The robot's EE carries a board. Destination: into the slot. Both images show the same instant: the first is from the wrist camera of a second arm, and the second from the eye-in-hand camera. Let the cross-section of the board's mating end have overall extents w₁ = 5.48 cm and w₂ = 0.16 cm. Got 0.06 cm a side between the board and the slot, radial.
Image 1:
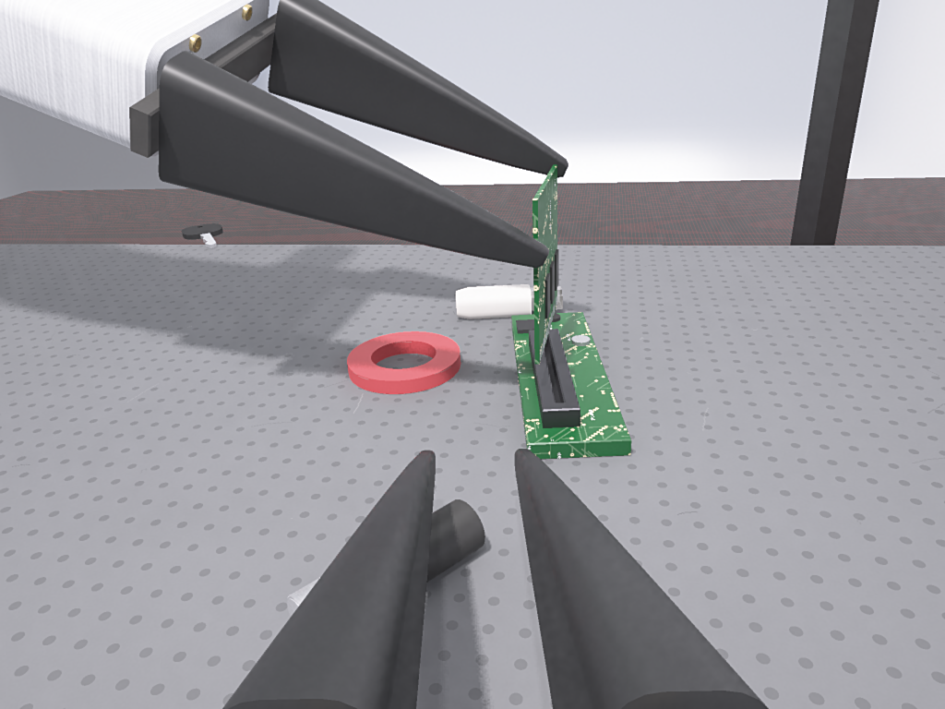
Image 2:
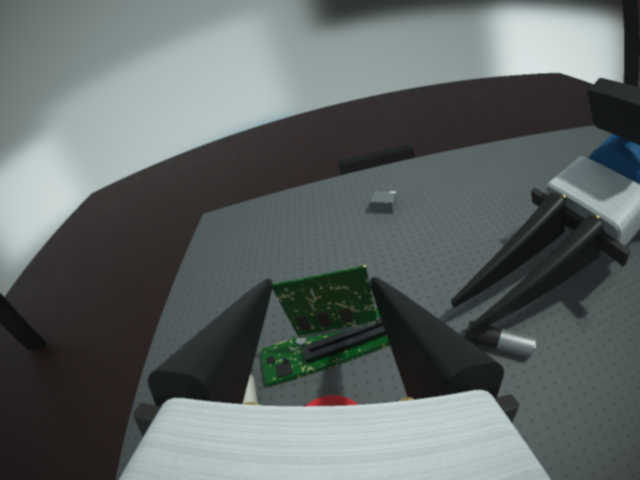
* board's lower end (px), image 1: (547,331)
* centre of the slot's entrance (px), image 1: (551,364)
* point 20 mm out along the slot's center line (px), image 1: (551,314)
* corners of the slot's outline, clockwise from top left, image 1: (540,333), (547,333), (564,401), (555,402)
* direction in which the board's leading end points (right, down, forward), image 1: [0.05, 0.90, 0.43]
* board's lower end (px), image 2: (338,331)
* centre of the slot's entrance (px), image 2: (346,337)
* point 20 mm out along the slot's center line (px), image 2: (340,321)
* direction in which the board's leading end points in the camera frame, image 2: [0.25, 0.78, 0.58]
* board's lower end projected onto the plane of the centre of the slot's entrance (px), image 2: (341,340)
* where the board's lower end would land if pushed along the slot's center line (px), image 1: (547,359)

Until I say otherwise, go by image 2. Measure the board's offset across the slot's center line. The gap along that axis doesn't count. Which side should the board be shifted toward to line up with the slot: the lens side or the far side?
the far side

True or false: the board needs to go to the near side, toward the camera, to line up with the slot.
False

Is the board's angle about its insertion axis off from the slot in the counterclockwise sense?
No.

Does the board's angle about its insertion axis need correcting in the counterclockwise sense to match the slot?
Yes.

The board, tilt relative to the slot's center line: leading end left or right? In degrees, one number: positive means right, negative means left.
0

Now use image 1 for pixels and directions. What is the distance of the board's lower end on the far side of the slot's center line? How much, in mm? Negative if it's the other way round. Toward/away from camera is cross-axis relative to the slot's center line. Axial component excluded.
+4

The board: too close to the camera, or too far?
Too far
